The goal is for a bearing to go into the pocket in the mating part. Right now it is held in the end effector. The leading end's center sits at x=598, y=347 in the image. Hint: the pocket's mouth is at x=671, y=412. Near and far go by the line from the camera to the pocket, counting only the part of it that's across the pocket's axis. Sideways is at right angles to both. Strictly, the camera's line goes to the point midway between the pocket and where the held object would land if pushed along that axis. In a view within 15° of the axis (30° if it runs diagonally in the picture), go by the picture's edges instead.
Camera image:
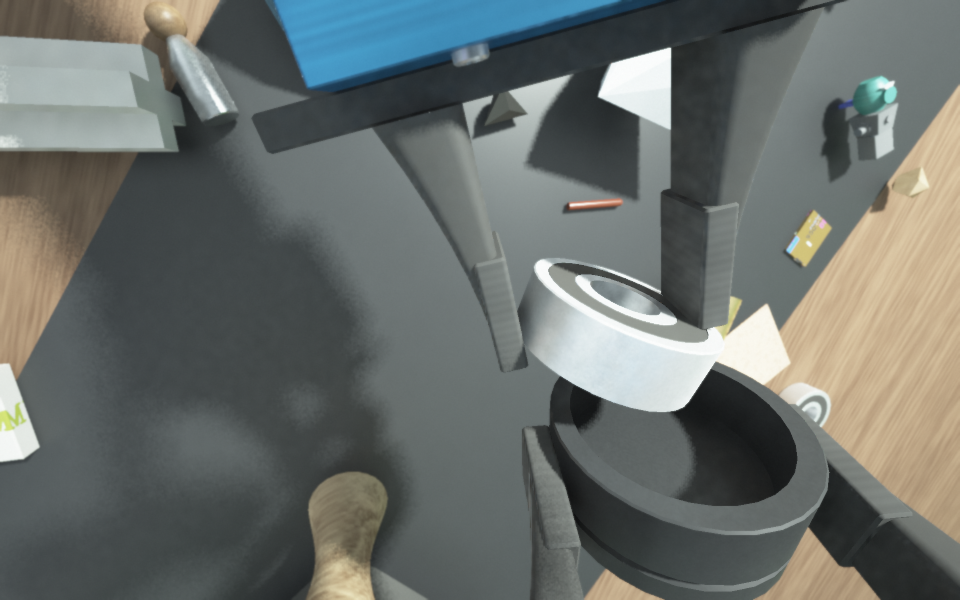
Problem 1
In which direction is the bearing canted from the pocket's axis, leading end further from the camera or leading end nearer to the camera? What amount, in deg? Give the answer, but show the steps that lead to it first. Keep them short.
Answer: If it were straight, the bearing would be seen about 56° from end-on
It's seen about 67° from end-on
Its rear end leans 67 - 56 = 11° further from the camera, so its leading end points nearer to the camera
Answer: 11° nearer
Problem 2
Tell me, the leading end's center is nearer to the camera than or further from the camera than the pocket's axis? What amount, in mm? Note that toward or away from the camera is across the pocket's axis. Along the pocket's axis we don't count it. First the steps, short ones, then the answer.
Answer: Leading end at x=598, y=347, pocket at x=671, y=412
Gap along the axis ≈ 9.1 mm
Pushed straight in, it lands at x=595, y=378
Its miss has a component of 16.8 px further from the camera
Scale that way ≈ 2.8 px/mm
Offset = 16.8 / 2.8 = 6.0 mm
Answer: 6.0 mm further
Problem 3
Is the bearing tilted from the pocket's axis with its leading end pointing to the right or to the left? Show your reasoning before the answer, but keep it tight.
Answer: Leading end at x=598, y=347
10 mm back along its center line: x=617, y=311
If it were straight, that would be at x=602, y=310
The difference has a component of 14.2 px to the right
At about 4.74 px/mm, that's 14.2 / 4.74 = 3.0 mm
Its rear end leans asin(3.0 / 10) = 17° that way, so its leading end points to the left
Answer: Left
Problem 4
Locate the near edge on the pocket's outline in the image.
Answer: x=670, y=497
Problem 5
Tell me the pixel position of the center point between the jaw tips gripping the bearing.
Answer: x=599, y=328
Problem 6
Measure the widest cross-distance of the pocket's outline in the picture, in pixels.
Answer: 236
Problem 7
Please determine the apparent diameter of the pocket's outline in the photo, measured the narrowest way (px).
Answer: 134
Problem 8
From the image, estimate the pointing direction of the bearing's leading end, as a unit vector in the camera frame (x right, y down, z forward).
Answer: [-0.29, 0.87, 0.40]
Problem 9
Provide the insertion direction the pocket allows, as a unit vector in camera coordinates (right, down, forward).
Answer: [0.07, 0.89, 0.45]
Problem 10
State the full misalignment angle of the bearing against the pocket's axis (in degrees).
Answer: 21
